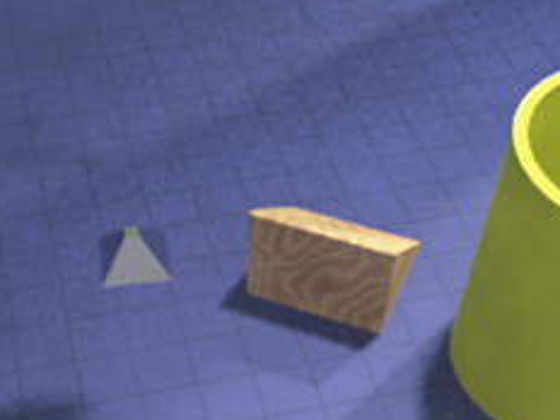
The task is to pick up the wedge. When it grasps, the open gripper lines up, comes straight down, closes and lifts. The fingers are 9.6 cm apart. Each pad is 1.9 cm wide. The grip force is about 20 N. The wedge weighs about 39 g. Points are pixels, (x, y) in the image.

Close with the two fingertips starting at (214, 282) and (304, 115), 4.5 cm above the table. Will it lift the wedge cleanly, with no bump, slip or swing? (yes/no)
no
